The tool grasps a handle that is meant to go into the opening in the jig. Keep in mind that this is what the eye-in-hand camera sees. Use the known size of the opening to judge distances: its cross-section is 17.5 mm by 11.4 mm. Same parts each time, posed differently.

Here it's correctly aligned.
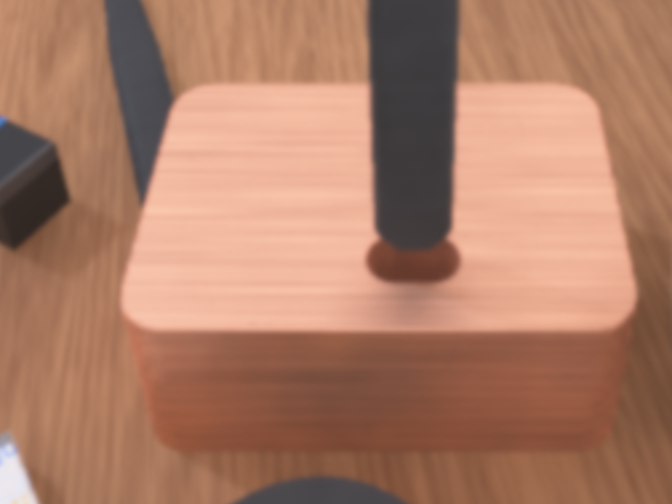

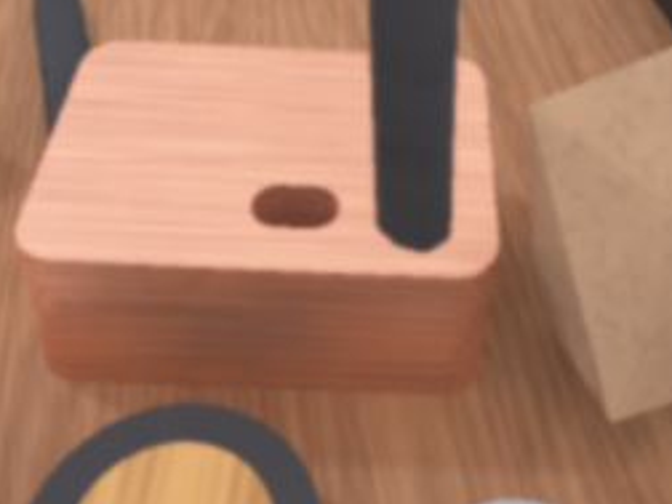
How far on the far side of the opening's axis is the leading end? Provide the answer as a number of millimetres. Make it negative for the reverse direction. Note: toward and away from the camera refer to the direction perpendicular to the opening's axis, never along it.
-15.3
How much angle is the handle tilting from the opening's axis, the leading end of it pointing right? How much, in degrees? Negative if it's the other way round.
4
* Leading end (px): (413, 240)
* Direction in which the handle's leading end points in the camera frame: [0.00, 0.81, 0.58]

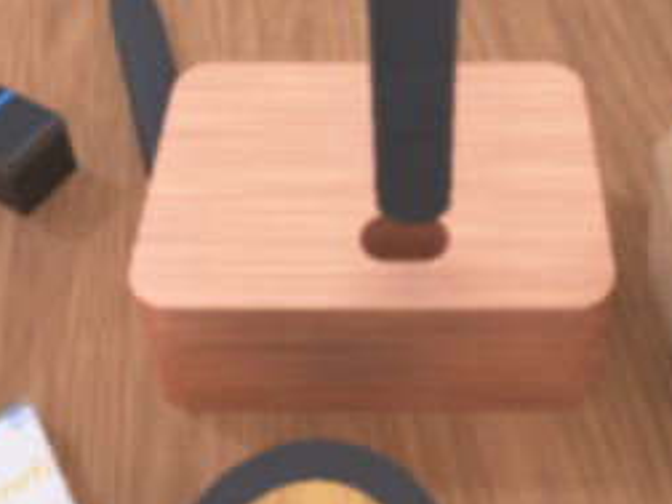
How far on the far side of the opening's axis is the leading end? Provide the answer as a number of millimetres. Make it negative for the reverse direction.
-2.7
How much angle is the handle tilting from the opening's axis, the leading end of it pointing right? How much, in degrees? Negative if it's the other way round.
0
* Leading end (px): (413, 214)
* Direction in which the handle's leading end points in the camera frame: [0.00, 0.76, 0.65]

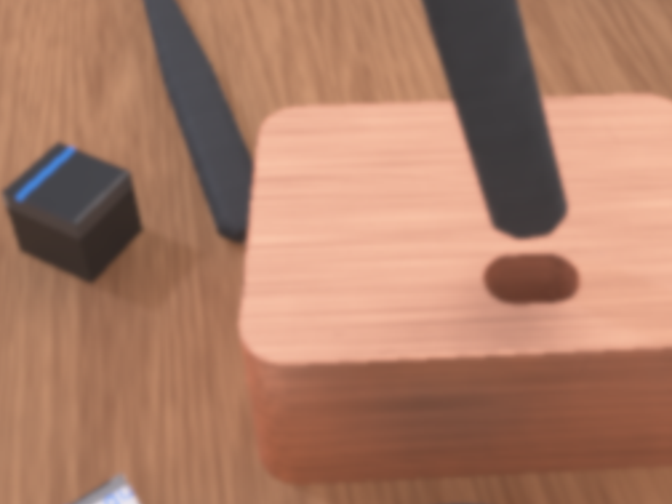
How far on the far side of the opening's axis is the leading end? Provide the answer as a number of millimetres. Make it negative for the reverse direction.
4.3
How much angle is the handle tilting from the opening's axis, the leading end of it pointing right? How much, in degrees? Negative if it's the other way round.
14
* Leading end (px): (533, 228)
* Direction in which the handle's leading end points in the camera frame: [0.25, 0.78, 0.57]
